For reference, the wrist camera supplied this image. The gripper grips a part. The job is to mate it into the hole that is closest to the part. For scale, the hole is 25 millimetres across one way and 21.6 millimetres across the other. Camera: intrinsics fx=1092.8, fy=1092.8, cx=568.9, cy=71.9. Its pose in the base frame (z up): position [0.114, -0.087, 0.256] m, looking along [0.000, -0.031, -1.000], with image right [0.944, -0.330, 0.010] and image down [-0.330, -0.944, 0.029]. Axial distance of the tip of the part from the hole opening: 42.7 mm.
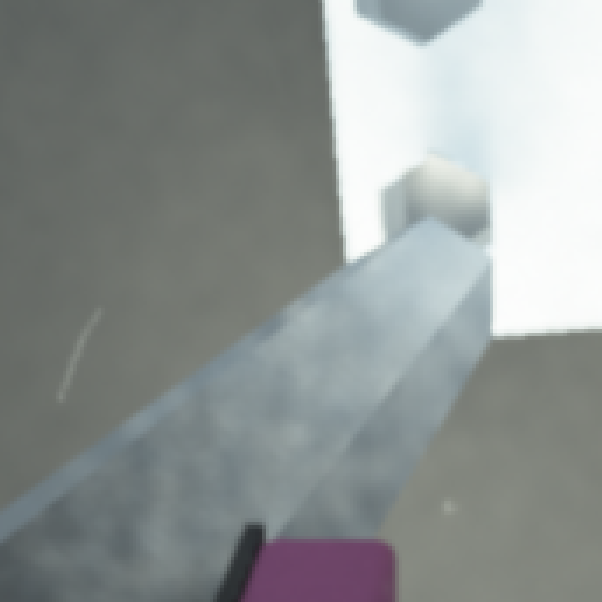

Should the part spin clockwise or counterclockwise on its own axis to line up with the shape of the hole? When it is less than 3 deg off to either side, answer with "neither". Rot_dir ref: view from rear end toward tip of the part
counterclockwise
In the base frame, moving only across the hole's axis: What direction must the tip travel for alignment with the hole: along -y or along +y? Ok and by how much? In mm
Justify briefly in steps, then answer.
Move right ≈ -3.4 mm, along [0.94, -0.33, 0.00]
Move toward the bottom of the picture ≈ -5.1 mm, along [-0.33, -0.94, 0.00]
y: -3.4 × -0.33 + -5.1 × -0.94 = 5.9 mm
Answer: +y, 5.9 mm
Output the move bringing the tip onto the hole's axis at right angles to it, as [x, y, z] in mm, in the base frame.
[-1.5, 6.0, 0.0]
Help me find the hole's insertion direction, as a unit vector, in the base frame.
[0.00, 0.00, -1.00]
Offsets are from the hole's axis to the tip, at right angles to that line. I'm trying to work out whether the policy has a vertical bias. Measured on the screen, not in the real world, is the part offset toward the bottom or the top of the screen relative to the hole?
Bottom
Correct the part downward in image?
No
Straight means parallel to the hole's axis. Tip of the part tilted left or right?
Right
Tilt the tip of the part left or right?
Left
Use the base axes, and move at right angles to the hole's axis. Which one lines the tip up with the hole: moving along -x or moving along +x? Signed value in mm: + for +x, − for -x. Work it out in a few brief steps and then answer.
Move right ≈ -3.4 mm, along [0.94, -0.33, 0.00]
Move toward the bottom of the picture ≈ -5.1 mm, along [-0.33, -0.94, 0.00]
x: -3.4 × 0.94 + -5.1 × -0.33 = -1.5 mm
Answer: -1.5
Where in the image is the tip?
(428, 292)
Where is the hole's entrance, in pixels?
(436, 216)
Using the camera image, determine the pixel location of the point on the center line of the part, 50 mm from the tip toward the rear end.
(332, 396)
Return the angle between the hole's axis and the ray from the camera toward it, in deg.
11 deg
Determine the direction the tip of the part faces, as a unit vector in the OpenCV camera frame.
[0.09, -0.04, 1.00]
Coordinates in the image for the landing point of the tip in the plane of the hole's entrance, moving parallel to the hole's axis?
(454, 242)
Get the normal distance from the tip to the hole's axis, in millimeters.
6.2 mm
